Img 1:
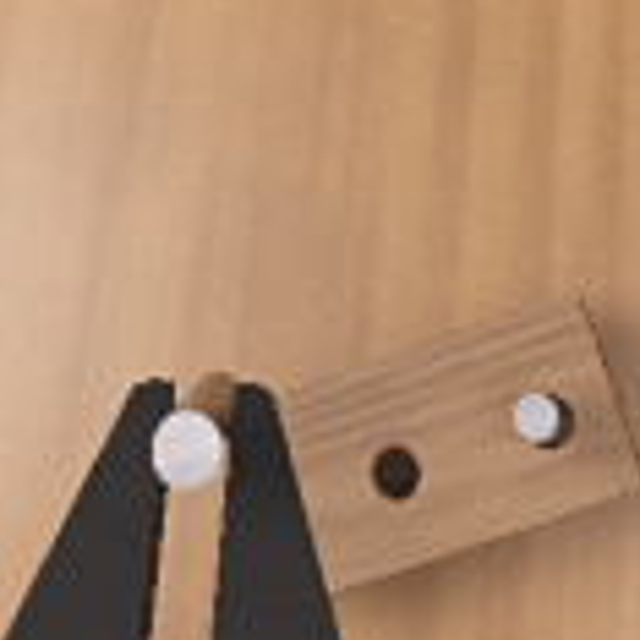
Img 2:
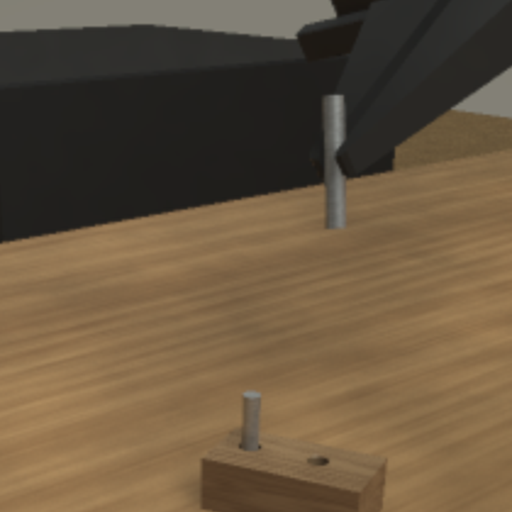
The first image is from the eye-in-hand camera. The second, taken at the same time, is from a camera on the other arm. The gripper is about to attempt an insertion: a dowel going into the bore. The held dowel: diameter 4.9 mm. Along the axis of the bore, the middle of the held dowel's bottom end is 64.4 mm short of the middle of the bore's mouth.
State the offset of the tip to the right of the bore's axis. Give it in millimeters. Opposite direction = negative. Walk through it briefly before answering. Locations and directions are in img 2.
Tip at (336, 228), bore at (317, 460)
Gap along the axis ≈ 64.4 mm
Pushed straight in, it lands at (318, 471)
Its miss has a component of 2.0 px to the right
Scale that way ≈ 3.74 px/mm
Offset = 2.0 / 3.74 = 0.5 mm
So: +0.5
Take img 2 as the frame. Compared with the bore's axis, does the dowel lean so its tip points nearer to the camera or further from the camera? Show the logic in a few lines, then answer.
If it were straight, the dowel would be seen about 77° from end-on
It's seen about 91° from end-on
Its rear end leans 91 - 77 = 14° further from the camera, so its tip points nearer to the camera
So: nearer
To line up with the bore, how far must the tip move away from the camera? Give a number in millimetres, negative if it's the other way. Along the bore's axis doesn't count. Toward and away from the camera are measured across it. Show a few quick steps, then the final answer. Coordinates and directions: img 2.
Tip at (336, 228), bore at (317, 460)
Gap along the axis ≈ 64.4 mm
Pushed straight in, it lands at (318, 471)
Its miss has a component of 11.5 px nearer to the camera
Scale that way ≈ 1.6 px/mm
Offset = 11.5 / 1.6 = 7.2 mm
So: +7.2
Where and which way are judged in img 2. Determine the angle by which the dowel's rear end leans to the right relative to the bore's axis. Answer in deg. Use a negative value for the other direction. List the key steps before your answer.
Tip at (336, 228)
20 mm back along its center line: (334, 140)
If it were straight, that would be at (342, 141)
The difference has a component of 8.0 px to the left
At about 4.34 px/mm, that's 8.0 / 4.34 = 1.8 mm
Its rear end leans asin(1.8 / 20) = 5° that way, so its tip points to the right
So: -5
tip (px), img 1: (215, 400)
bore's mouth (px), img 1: (396, 473)
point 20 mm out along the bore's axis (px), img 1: (364, 472)
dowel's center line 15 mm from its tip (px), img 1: (202, 422)
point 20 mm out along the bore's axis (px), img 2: (322, 391)
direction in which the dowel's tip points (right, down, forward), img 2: [0.05, 0.97, 0.23]
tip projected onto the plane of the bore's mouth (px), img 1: (359, 423)
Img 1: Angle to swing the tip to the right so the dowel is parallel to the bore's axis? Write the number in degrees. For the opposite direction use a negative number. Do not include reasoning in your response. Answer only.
+13
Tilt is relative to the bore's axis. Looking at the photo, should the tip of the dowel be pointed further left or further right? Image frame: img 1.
It should be pointed further right.
